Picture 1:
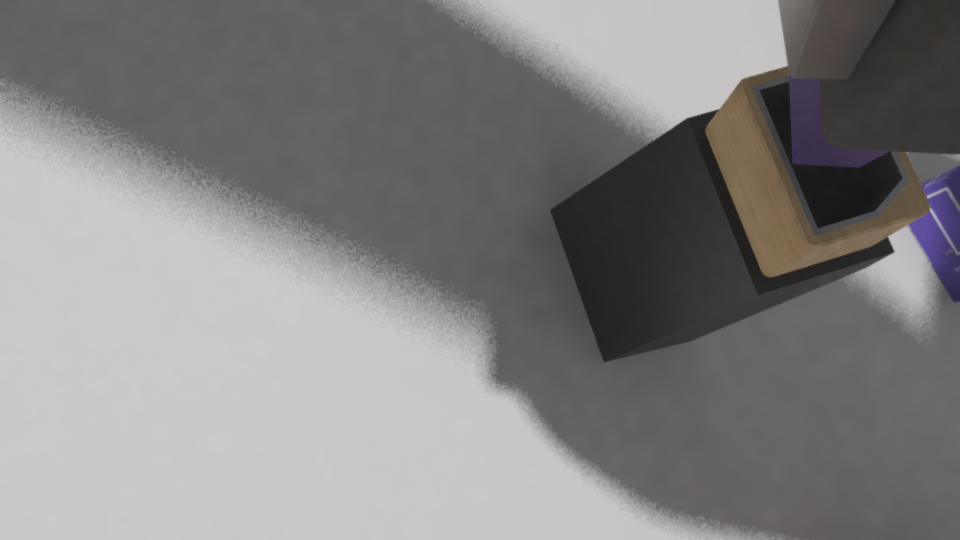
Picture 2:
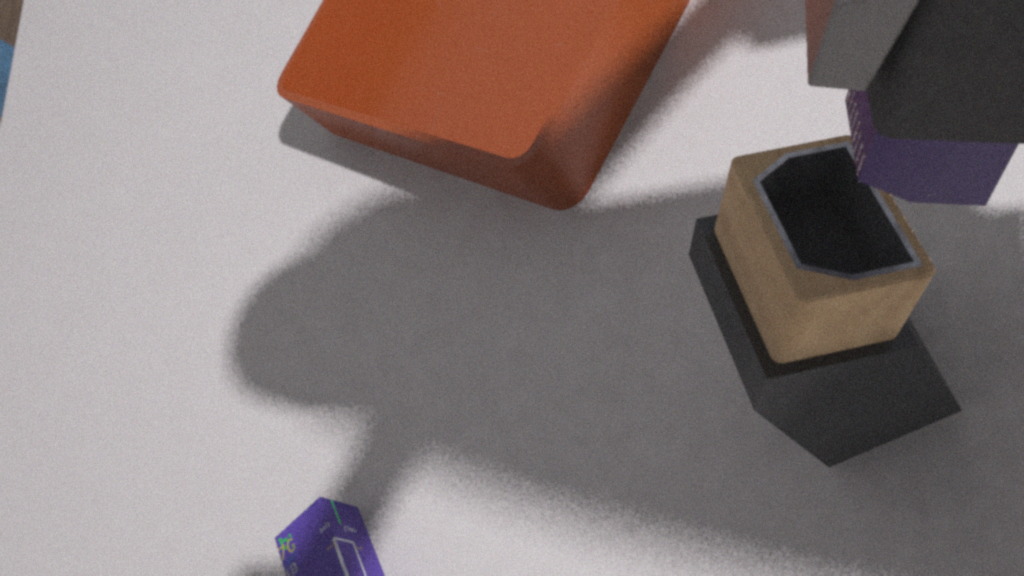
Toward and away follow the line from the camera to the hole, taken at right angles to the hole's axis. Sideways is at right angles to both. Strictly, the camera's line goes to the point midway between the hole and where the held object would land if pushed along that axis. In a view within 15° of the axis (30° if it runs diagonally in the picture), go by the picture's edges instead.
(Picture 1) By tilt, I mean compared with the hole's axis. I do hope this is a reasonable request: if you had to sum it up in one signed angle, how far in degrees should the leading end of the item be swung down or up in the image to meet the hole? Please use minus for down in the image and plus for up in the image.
-3°
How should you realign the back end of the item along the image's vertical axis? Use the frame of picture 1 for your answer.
Tilt it up
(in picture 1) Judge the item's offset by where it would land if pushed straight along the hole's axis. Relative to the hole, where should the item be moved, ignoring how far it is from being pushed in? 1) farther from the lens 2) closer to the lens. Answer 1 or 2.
1
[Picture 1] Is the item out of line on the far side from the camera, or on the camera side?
On the camera side, 3 mm.
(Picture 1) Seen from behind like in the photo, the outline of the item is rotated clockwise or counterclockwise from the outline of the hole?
clockwise
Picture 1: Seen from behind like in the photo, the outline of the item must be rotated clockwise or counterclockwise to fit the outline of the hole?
counterclockwise
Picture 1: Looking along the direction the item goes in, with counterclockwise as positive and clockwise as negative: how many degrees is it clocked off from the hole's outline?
-19°
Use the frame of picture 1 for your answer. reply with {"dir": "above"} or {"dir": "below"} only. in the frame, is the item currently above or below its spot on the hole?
{"dir": "above"}
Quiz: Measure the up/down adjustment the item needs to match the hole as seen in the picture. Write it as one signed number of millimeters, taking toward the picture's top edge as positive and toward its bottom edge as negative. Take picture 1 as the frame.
-5 mm
